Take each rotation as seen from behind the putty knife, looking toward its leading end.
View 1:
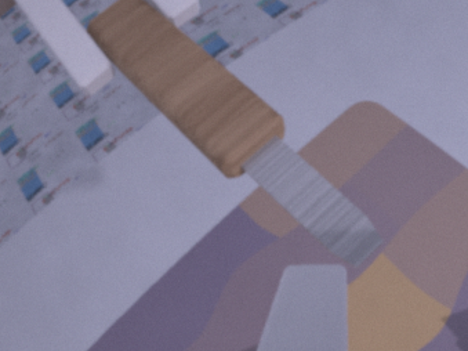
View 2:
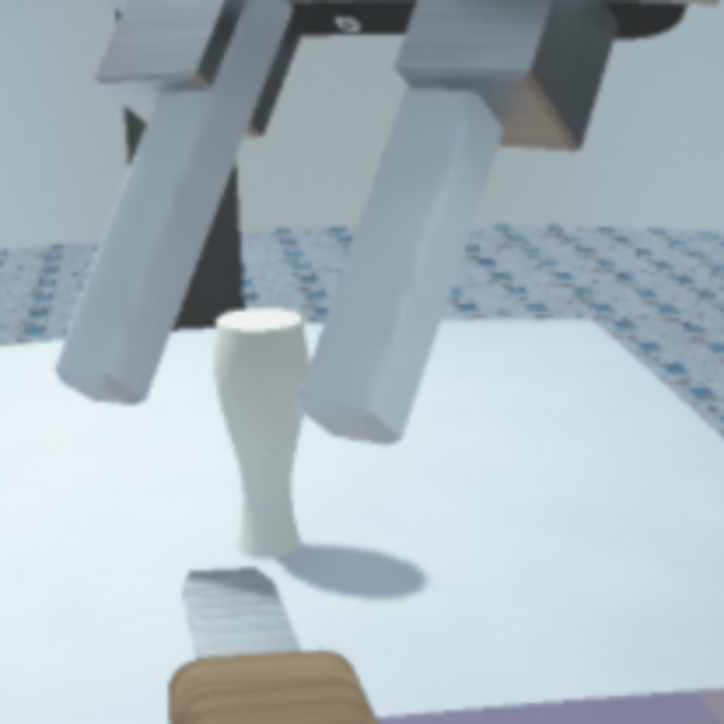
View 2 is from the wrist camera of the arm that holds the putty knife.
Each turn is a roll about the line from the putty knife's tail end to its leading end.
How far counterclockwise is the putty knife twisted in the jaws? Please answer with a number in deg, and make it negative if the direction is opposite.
2
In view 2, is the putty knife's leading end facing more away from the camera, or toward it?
Away
